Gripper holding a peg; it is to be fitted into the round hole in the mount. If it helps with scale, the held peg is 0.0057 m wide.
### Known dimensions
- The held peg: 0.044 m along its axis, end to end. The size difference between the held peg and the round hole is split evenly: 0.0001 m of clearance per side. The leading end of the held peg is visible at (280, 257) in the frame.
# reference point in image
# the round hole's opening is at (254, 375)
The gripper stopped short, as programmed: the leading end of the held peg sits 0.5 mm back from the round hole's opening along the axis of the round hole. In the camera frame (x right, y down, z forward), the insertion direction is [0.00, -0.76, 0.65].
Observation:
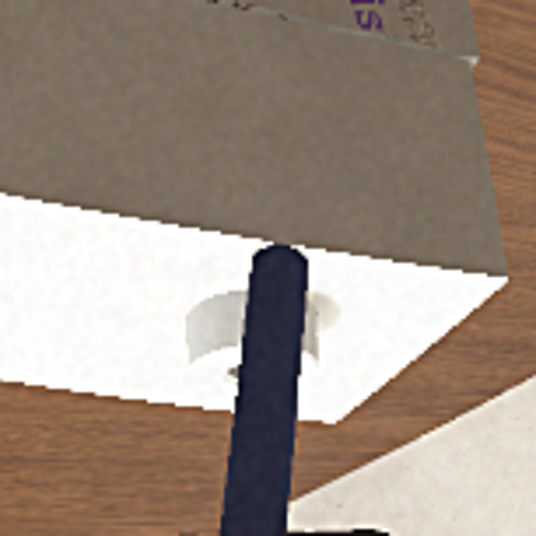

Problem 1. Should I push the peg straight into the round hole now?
Not yet. Swing the peg's tail end 8° right and 6° away from the camera, pivoting on its tip. Move the peg 3.5 mm left and 29.2 mm away from the camera. Then slide it straight in.
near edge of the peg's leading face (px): (280, 243)
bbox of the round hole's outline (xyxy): [228, 364, 279, 385]
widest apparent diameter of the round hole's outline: 52 px
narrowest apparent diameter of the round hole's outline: 20 px
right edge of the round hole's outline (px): (279, 373)
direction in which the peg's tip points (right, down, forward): [0.14, -0.69, 0.71]
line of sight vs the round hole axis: 66°
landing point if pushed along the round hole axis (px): (280, 252)
